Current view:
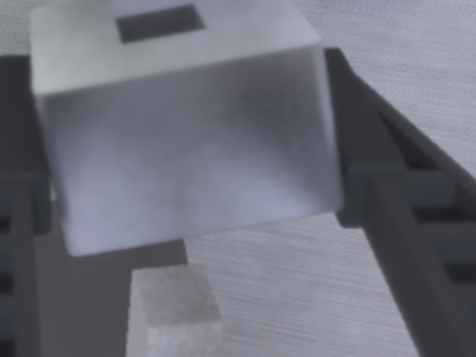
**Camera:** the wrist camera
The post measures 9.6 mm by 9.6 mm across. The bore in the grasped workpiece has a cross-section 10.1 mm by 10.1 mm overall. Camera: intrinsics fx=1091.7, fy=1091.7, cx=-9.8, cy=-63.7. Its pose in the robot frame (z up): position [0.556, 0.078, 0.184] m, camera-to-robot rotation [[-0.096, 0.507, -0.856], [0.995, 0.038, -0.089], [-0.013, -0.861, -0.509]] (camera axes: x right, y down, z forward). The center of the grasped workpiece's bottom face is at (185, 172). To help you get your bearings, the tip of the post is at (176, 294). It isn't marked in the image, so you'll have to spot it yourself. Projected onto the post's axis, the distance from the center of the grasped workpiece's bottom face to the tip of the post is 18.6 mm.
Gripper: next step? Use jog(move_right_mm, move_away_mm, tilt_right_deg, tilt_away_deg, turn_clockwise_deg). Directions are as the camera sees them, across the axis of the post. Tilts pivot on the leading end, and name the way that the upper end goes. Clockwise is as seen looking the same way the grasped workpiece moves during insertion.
jog(0.5, -2.9, 15, -14, -6)
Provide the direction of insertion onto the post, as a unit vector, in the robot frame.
[0.00, 0.00, -1.00]
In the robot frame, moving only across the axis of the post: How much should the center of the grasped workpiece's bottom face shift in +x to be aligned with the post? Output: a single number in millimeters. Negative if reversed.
3.0
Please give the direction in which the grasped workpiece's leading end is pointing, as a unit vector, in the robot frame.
[0.27, 0.22, -0.94]
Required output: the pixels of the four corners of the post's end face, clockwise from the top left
(132, 270), (202, 263), (223, 320), (149, 328)
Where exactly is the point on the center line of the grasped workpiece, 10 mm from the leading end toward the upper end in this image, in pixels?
(172, 99)
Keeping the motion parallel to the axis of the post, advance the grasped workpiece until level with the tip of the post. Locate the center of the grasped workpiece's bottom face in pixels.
(174, 277)
